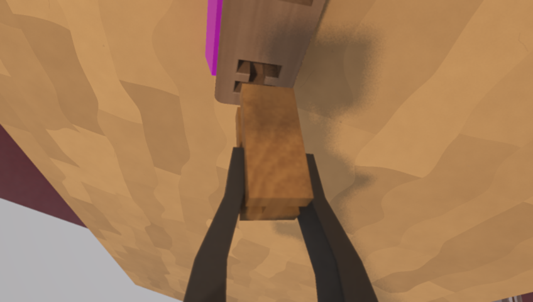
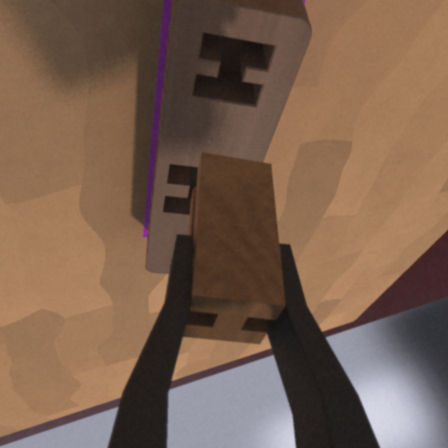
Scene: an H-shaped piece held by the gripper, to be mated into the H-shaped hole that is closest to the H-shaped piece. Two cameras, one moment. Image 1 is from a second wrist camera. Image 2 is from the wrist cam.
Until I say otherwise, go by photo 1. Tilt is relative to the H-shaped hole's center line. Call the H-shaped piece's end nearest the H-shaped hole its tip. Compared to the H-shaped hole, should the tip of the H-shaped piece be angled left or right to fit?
Right.
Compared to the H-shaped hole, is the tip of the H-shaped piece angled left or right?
Left.
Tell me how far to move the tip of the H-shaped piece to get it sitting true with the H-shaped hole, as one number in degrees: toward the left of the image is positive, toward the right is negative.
-3°
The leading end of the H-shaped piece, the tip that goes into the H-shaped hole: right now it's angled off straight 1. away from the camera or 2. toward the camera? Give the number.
2
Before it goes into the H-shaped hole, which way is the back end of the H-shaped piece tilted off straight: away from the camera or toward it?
The back end is tilted 3° away from the camera.
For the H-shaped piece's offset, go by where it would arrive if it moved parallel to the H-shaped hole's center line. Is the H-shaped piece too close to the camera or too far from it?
Too close
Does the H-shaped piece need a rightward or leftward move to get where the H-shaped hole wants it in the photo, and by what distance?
Leftward, 2.7 mm
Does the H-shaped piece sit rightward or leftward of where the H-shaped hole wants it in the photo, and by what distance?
Rightward, 2.7 mm
